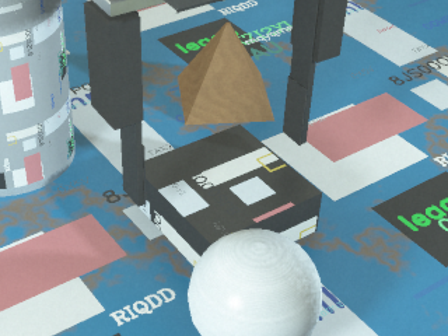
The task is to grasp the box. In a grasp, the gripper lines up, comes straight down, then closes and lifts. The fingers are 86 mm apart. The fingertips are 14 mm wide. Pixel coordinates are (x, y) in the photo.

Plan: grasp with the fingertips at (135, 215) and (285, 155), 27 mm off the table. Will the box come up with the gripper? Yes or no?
No
